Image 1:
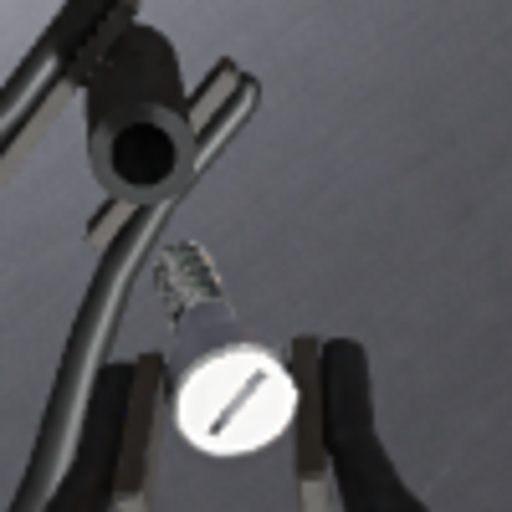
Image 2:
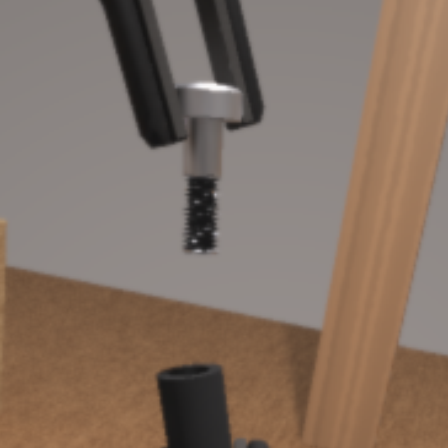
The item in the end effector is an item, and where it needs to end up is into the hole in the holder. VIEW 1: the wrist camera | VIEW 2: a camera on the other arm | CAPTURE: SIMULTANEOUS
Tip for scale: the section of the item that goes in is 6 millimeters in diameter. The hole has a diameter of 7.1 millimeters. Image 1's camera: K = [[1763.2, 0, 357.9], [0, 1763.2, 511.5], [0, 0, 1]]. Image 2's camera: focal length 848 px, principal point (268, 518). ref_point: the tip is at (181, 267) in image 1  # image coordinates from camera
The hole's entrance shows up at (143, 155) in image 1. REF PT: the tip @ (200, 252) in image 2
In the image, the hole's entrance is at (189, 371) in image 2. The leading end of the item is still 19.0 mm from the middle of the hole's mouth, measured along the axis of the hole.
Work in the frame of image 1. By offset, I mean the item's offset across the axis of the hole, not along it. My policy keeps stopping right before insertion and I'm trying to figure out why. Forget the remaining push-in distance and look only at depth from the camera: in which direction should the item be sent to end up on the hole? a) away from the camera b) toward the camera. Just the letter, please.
b

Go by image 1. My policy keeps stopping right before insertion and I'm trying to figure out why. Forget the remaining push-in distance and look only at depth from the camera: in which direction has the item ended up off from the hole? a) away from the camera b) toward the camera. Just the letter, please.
a

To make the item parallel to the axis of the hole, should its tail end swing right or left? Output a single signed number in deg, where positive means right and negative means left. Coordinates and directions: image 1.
-6.8

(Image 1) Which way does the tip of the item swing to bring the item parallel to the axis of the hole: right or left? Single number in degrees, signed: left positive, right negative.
-6.8

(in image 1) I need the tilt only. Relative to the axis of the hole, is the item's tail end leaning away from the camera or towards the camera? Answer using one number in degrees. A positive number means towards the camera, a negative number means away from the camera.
-6.0

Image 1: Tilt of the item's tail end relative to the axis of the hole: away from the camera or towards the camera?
away

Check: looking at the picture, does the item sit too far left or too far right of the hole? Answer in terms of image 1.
Too far right

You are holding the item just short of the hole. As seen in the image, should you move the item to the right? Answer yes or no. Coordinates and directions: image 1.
No

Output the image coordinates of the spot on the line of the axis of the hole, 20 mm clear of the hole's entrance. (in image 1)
(154, 234)

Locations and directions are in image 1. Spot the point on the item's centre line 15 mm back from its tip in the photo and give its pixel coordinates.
(215, 350)

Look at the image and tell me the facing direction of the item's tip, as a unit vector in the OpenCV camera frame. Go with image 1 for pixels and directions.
[-0.28, -0.60, 0.75]

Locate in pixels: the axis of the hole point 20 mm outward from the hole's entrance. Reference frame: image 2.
(172, 248)

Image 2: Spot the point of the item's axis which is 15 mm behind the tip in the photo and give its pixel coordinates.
(202, 150)

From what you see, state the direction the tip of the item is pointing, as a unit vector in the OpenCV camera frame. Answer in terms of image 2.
[-0.05, 0.93, 0.37]

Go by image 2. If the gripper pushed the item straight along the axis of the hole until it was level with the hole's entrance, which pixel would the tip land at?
(215, 370)

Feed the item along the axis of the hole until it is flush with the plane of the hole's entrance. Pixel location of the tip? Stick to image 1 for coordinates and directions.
(168, 190)

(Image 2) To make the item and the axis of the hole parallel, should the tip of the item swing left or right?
right

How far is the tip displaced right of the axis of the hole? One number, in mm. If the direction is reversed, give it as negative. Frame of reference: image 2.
+4.4

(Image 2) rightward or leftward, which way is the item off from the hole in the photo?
rightward

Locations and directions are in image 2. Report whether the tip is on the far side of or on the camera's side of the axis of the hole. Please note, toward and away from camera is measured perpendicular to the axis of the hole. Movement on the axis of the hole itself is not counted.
camera's side

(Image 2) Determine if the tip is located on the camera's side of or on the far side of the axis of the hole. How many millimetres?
2.0 mm to the camera's side
